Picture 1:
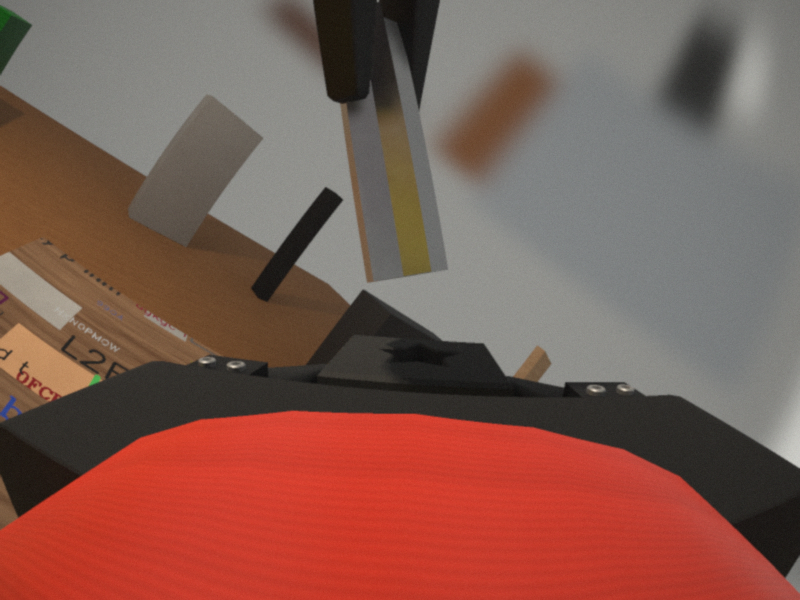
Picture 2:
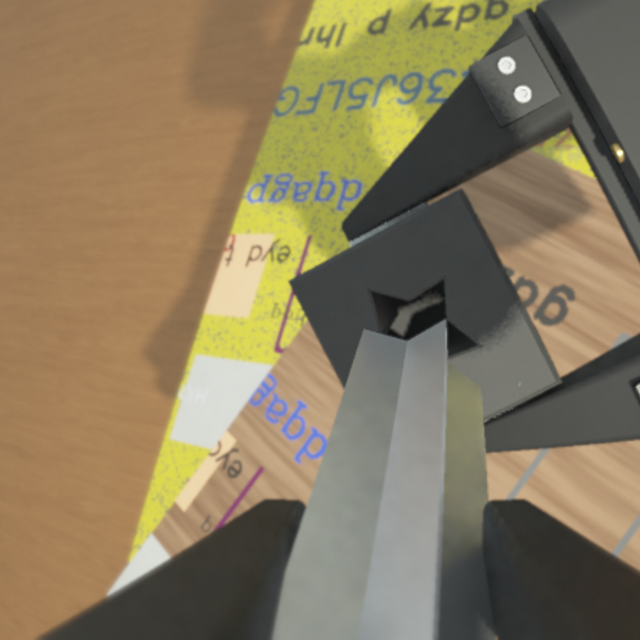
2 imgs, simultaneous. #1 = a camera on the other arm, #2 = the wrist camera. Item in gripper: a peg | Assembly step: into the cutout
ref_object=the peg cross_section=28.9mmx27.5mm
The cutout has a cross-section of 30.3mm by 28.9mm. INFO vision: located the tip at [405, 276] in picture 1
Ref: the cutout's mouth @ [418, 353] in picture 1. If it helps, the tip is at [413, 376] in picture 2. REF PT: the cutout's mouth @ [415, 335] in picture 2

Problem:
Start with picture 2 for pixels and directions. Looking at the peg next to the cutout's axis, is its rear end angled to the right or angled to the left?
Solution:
Right
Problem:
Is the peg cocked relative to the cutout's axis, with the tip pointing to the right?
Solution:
No
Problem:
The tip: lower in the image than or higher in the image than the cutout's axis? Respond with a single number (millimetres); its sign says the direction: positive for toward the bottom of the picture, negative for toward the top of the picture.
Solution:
5.4
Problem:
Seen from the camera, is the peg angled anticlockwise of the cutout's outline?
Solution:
No
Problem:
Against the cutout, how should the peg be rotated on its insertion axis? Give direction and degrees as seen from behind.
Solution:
Anticlockwise 2°
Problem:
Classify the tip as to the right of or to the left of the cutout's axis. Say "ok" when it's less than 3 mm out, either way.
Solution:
ok
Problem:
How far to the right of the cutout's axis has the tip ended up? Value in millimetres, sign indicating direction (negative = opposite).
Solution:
2.0
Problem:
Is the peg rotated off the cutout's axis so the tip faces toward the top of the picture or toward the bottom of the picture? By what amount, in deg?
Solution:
Up, 13 degrees
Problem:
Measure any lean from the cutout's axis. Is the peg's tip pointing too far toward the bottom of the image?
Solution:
No
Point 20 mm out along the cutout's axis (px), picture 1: [421, 295]
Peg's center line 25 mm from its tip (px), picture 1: [394, 203]
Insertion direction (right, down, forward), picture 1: [-0.05, 0.99, 0.12]
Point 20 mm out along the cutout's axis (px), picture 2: [407, 347]
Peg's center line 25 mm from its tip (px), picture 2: [406, 428]
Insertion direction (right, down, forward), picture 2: [0.14, -0.03, 0.99]
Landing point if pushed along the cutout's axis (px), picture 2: [423, 357]
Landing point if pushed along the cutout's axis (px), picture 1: [401, 352]
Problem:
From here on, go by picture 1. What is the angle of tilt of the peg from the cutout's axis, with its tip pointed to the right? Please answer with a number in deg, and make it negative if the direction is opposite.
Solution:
12
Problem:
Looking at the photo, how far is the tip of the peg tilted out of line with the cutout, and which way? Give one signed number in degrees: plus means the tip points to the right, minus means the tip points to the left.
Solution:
12°
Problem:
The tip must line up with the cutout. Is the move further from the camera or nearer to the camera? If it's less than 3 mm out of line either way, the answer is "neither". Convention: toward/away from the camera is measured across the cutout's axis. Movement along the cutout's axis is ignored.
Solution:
neither
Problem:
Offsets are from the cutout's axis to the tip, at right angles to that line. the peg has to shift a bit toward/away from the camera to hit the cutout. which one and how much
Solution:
toward, 0.9 mm
